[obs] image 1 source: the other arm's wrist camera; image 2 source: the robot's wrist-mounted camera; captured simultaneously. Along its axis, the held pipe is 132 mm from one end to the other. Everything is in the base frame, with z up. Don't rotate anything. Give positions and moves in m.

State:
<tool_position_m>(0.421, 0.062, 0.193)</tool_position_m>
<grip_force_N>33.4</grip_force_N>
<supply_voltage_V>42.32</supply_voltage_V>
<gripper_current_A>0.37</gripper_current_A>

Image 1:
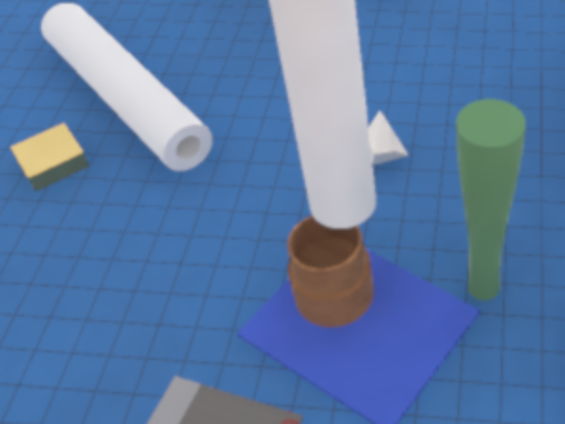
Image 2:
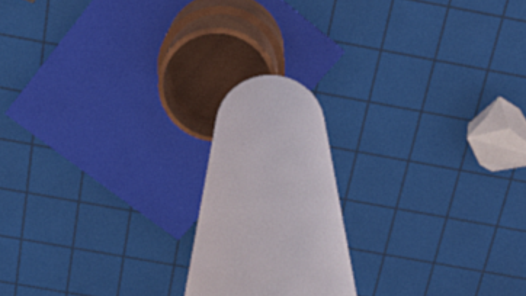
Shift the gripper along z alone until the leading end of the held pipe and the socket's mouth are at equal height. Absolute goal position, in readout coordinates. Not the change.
(0.421, 0.062, 0.186)
